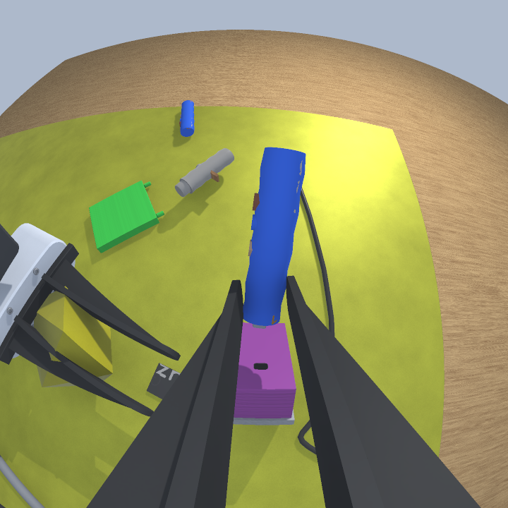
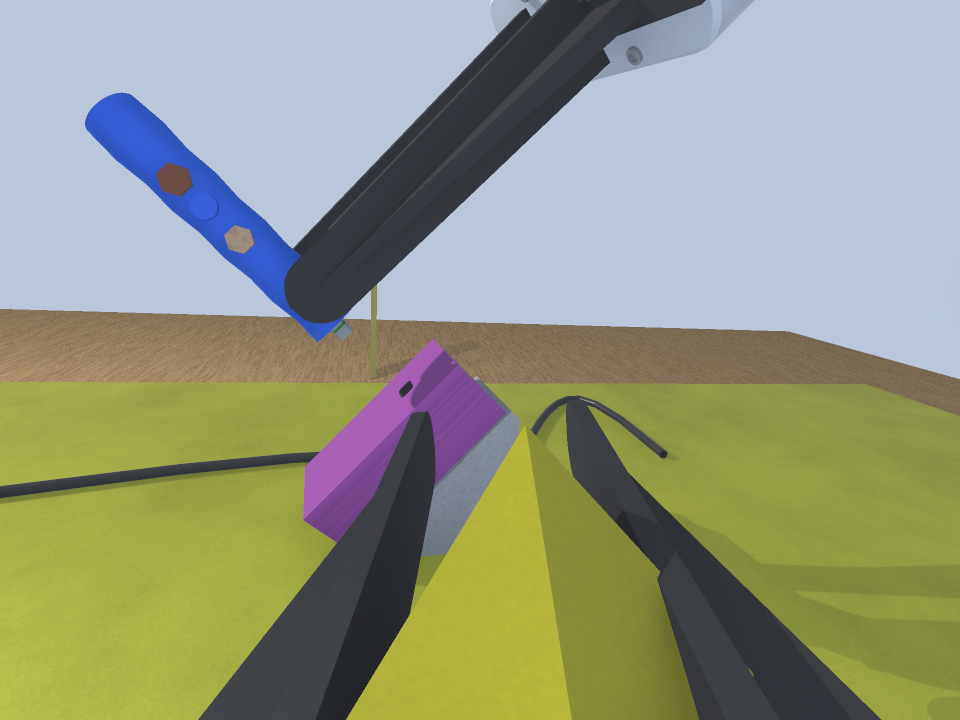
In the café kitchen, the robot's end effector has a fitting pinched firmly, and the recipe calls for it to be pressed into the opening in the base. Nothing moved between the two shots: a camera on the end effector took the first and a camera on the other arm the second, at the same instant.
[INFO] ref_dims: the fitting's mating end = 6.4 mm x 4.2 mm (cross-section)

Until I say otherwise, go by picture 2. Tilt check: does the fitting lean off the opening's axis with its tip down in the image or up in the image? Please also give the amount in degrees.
Down, 1°

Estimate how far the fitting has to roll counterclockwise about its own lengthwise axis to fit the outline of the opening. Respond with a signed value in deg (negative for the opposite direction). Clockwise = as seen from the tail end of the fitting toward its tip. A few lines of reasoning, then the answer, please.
Across its tip, its midline runs from (343, 339) to (353, 330)
Matched to the opening, that would run from (343, 339) to (353, 330)
So it's rolled about 0°
Final answer: 0

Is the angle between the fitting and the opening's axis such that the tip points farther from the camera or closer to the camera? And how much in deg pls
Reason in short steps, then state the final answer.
If it were straight, the fitting would be seen about 79° from end-on
It's seen about 85° from end-on
Its tail end leans 85 - 79 = 6° farther from the camera, so its tip points closer to the camera
Final answer: Closer, 6°

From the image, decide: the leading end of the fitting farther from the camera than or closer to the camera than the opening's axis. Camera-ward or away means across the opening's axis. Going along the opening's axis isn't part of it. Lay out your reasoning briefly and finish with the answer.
Picture 2: tip at (348, 335), opening at (405, 389)
Picture 1: tip at (259, 326), opening at (260, 366)
Let g be the gap along the axis, d the offset away from picture 2's camera, and s the offset downward in picture 2
s ≈ -0.5 mm
In picture 2 it looks 23.7 mm out along the axis: 0.94 g + 0.34 d = 23.7
In picture 1 it looks -1.5 mm across the axis (right is positive): 0.99 d - 0.16 s = -1.5
Solving: g = 25.8 mm, d = -1.6 mm
Final answer: Closer
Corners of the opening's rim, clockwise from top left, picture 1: (253, 363), (267, 363), (267, 369), (253, 369)
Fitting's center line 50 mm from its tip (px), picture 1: (275, 221)
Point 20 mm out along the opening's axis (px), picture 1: (261, 335)
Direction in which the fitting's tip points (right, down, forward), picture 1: [-0.13, 0.95, 0.27]
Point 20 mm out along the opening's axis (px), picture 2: (360, 348)
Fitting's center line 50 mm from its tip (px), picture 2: (209, 205)
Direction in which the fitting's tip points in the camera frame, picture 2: [0.67, 0.68, 0.30]
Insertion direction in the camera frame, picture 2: [0.64, 0.65, 0.41]
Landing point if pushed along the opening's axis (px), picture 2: (408, 389)
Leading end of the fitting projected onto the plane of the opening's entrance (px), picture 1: (257, 367)

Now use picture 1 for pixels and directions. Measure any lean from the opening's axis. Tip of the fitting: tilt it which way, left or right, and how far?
6° to the right

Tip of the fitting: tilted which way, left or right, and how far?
6° to the left
